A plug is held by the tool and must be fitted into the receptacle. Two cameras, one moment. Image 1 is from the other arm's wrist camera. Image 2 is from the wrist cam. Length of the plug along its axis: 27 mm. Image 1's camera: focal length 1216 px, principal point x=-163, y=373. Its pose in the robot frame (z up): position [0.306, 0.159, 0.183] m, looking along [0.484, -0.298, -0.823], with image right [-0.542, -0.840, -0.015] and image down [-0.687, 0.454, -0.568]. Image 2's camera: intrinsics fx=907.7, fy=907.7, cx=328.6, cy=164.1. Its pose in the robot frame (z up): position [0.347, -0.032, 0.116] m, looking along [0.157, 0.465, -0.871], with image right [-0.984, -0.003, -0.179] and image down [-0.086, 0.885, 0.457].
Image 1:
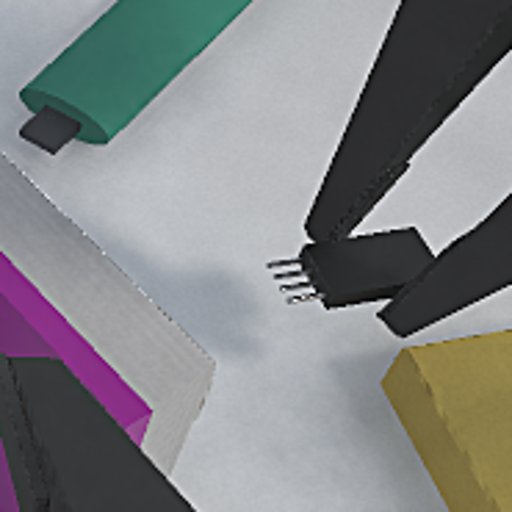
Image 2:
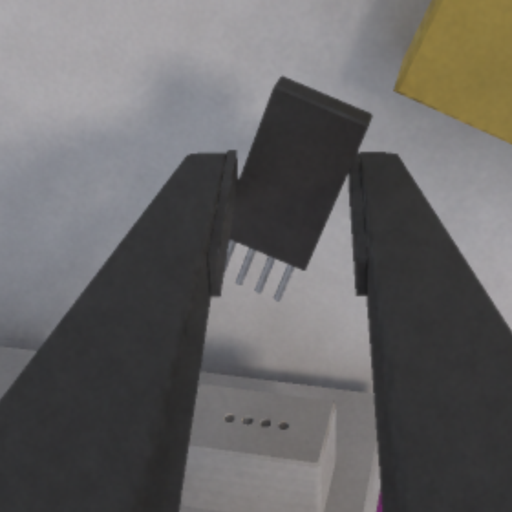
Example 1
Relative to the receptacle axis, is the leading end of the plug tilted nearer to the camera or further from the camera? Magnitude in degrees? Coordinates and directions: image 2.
Further, 3°
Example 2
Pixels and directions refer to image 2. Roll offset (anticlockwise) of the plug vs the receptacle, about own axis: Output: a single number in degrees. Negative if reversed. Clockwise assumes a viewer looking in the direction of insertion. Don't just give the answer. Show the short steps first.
Across its leading end, its midline runs from x=216, y=273 to x=280, y=300
Matched to the receptacle, that would run from x=216, y=273 to x=280, y=300
So it's rolled about 0°
=> 0
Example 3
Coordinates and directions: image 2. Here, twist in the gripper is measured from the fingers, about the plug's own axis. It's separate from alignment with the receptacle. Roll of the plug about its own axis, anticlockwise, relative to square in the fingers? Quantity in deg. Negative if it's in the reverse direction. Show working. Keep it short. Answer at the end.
Across its leading end, its midline runs from x=216, y=273 to x=280, y=300
Square in the fingers, that would run from x=215, y=277 to x=281, y=296
So it's rolled about 12° clockwise
=> -12
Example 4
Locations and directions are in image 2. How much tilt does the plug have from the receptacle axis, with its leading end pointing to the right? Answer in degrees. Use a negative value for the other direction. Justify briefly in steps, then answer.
Leading end at x=248, y=286
20 mm back along its center line: x=303, y=152
If it were straight, that would be at x=241, y=141
The difference has a component of 60.6 px to the right
At about 8.86 px/mm, that's 60.6 / 8.86 = 6.8 mm
Its back end leans asin(6.8 / 20) = 20° that way, so its leading end points to the left
=> -20
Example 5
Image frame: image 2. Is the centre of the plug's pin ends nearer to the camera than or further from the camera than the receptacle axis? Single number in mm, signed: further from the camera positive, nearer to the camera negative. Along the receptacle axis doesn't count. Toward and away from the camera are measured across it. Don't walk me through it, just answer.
-1.8
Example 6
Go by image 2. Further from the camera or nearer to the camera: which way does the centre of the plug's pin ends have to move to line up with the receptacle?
Further
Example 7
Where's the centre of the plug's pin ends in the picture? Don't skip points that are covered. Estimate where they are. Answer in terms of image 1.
x=278, y=283
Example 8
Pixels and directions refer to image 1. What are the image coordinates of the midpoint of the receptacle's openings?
x=163, y=353
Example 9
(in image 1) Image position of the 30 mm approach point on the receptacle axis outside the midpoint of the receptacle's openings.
x=301, y=272
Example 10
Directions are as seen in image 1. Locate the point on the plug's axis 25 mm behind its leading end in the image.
x=417, y=259
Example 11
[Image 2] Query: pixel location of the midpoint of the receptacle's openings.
x=256, y=421
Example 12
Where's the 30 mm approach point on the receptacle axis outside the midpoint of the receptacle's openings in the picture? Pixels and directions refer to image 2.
x=248, y=235
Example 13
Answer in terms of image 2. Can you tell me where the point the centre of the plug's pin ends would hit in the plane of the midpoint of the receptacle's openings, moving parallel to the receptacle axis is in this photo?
x=255, y=430
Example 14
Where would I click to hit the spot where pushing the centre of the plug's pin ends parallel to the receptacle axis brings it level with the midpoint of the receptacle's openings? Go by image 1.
x=167, y=348
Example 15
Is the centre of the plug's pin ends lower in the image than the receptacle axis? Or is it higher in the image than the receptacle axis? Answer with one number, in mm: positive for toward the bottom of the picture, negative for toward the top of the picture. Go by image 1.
-0.4
